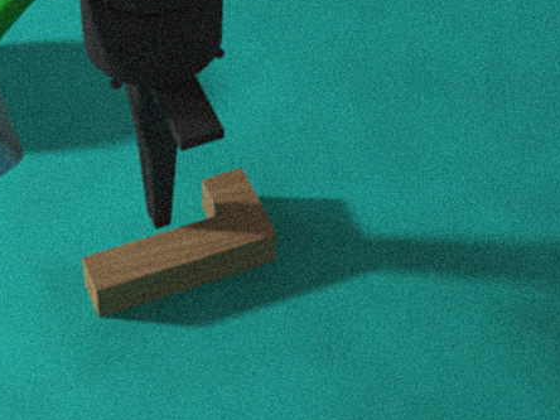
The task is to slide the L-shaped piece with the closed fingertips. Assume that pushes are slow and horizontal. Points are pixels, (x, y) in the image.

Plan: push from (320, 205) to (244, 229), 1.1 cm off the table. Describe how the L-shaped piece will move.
It slides along with almost no turn.
